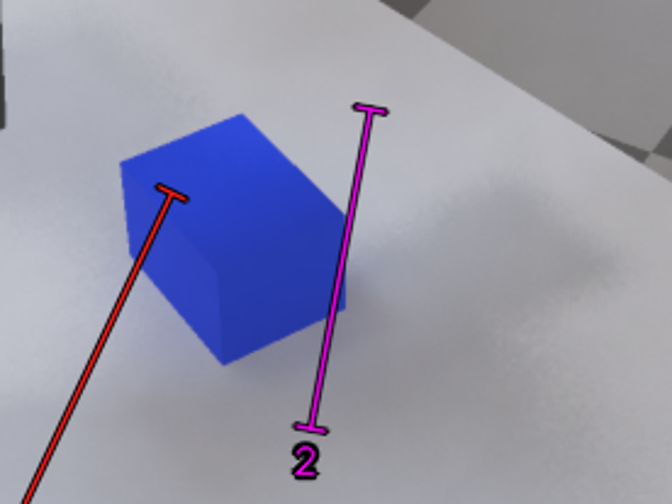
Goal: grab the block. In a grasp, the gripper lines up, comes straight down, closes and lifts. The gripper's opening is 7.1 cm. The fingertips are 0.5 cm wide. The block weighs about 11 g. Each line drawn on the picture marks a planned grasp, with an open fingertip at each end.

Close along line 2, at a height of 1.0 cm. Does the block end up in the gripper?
No
